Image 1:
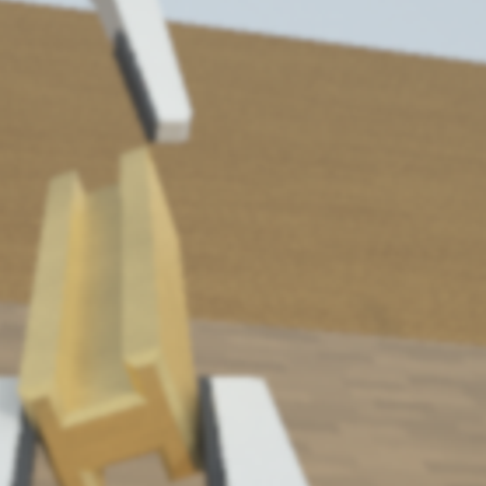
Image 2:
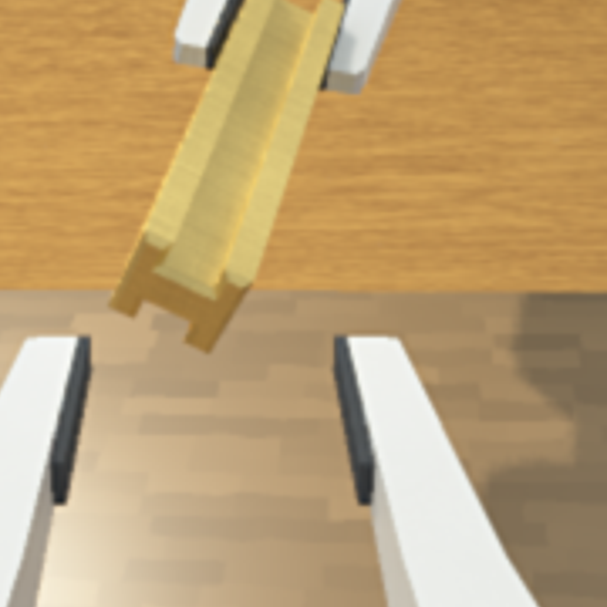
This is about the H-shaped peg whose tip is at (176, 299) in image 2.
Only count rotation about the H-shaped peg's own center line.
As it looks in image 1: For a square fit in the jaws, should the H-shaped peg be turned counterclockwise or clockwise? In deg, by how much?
Clockwise, 19°

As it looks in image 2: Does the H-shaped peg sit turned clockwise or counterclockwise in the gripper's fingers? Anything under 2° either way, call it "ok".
Clockwise

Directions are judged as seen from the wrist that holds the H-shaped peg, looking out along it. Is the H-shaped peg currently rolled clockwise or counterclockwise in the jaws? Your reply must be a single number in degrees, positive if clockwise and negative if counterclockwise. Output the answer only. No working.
-19
